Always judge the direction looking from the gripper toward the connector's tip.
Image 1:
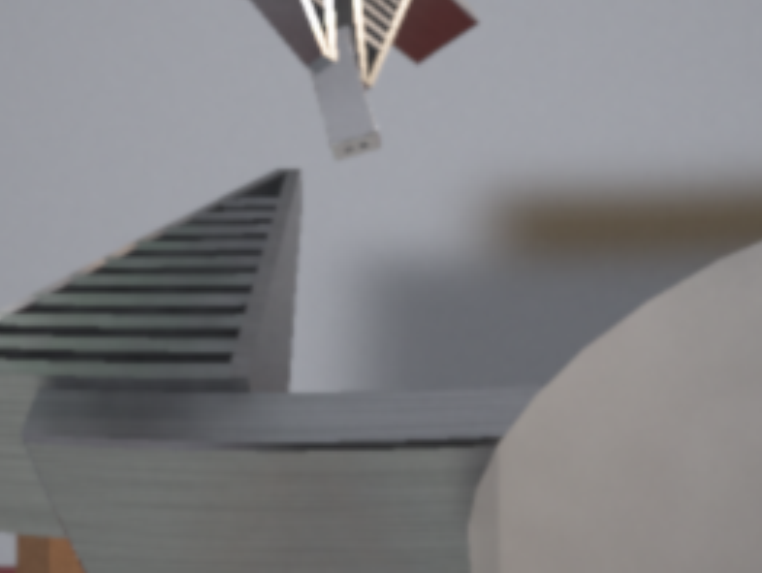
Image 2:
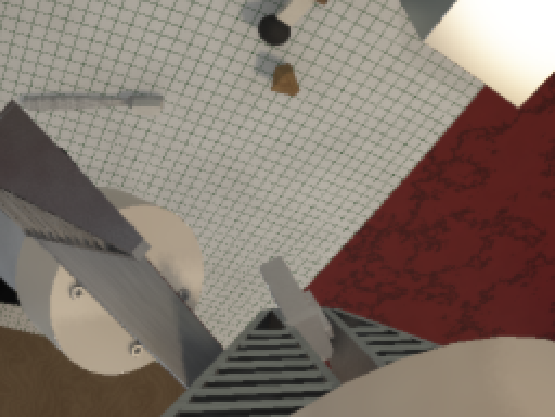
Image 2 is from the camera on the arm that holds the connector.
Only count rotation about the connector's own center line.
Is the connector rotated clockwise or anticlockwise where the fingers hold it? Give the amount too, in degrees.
Anticlockwise, 28.7 deg
